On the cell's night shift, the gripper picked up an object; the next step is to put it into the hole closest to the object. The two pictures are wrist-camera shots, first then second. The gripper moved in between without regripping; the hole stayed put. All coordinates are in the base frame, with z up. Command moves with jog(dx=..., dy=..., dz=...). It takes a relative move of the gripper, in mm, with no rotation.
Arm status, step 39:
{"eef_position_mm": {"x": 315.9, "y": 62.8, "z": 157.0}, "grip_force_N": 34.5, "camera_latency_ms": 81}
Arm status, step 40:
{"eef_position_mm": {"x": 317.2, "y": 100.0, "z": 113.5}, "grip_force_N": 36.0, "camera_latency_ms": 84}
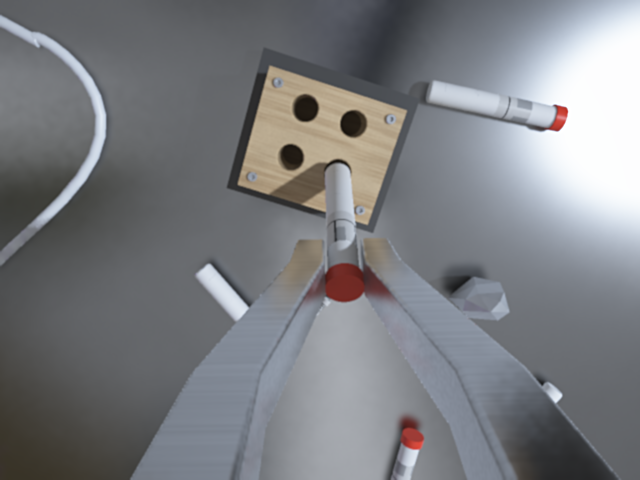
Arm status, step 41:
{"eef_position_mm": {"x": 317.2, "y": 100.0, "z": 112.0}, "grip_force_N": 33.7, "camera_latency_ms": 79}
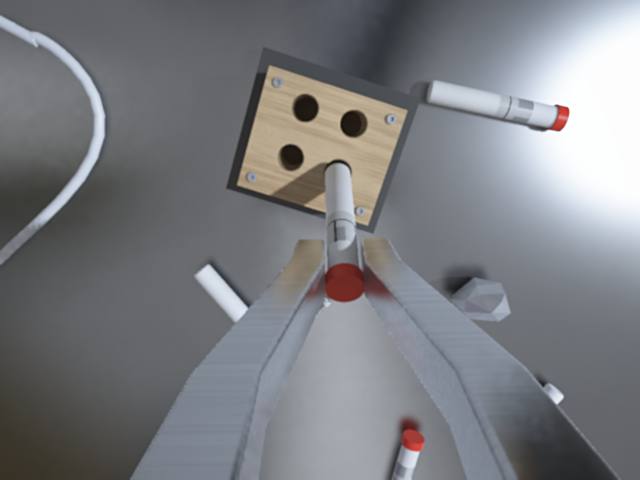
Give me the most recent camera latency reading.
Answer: 79 ms
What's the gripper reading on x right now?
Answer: 317.2
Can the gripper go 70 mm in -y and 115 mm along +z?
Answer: jog(dx=0.0, dy=-70.0, dz=115.0)
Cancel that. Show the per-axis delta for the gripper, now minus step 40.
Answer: {"x": 0.0, "y": 0.0, "z": -1.5}
